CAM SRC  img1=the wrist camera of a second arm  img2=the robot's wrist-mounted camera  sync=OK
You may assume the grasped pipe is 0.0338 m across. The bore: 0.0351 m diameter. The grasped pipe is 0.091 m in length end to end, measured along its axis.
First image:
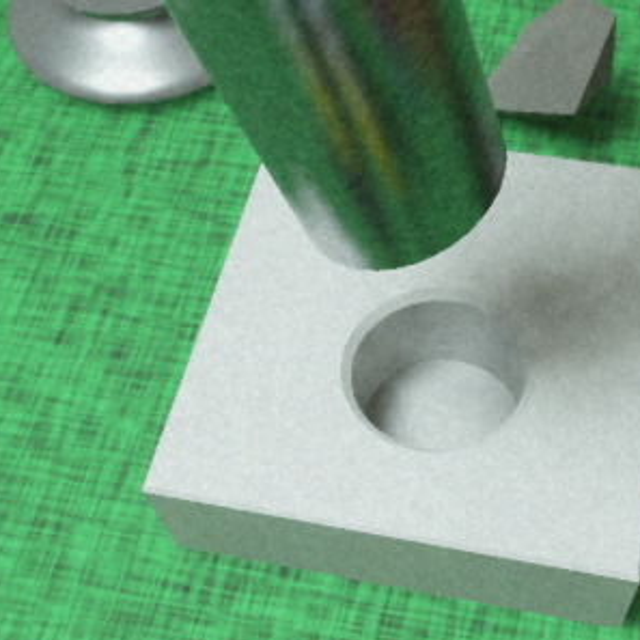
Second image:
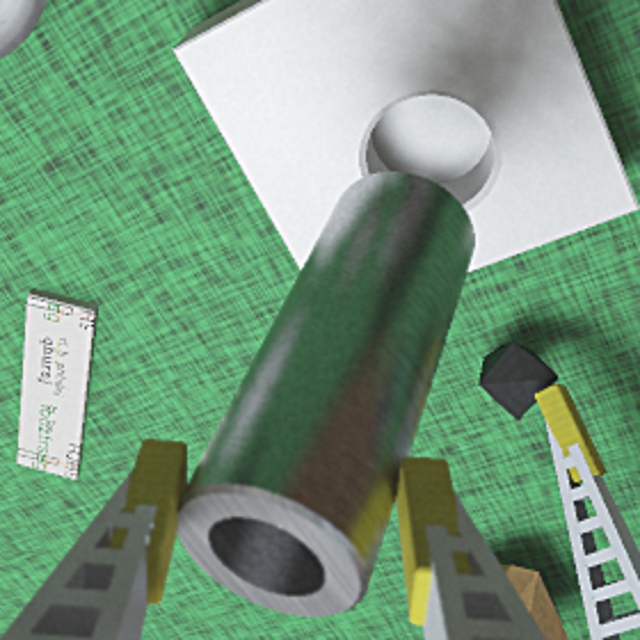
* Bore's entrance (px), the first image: (438, 366)
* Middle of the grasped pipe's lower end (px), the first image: (401, 180)
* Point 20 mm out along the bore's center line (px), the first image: (435, 301)
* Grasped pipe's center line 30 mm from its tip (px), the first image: (324, 11)
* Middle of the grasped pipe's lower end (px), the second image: (402, 233)
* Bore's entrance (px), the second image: (429, 158)
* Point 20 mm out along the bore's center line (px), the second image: (428, 188)
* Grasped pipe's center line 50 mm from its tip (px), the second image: (339, 383)
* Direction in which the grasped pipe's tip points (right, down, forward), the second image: [0.36, -0.61, 0.70]
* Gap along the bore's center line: 45 mm
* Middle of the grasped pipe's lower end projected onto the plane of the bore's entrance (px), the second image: (408, 159)
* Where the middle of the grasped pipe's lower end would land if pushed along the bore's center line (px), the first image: (414, 353)
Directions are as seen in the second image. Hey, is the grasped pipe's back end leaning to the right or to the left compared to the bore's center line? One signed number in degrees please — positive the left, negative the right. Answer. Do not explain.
11
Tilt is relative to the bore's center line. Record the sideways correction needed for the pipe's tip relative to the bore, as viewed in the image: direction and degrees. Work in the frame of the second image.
Left, 11°
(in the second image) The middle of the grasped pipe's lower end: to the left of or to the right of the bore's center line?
Left
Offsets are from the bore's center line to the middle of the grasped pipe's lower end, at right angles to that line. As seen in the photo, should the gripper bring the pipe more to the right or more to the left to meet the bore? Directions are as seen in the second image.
It should bring it more to the right.
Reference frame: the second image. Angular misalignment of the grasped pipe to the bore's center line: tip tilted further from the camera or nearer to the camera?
Nearer
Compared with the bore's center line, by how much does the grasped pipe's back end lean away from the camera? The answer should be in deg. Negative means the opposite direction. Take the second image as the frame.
11
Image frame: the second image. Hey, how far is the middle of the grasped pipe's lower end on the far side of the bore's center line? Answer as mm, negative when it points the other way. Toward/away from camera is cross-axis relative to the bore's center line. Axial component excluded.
1
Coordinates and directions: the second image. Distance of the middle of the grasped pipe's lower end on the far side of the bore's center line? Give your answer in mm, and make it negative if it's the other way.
1
